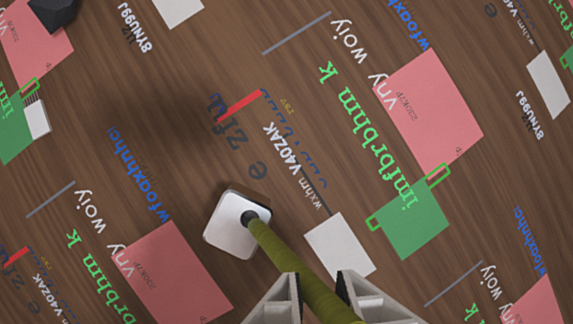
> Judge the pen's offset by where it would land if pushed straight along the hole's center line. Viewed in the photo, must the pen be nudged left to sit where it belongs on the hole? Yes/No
Yes
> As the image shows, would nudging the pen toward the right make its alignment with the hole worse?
Yes
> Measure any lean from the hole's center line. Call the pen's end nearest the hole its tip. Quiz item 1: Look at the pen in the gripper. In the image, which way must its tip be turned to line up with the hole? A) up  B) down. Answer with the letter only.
B
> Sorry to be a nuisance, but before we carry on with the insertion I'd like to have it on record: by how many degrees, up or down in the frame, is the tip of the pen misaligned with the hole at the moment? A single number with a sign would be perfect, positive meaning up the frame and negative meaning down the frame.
+4°
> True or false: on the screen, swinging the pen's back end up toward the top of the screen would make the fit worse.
False
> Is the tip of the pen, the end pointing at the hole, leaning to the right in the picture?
No
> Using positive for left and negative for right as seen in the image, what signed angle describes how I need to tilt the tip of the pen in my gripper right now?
-15°
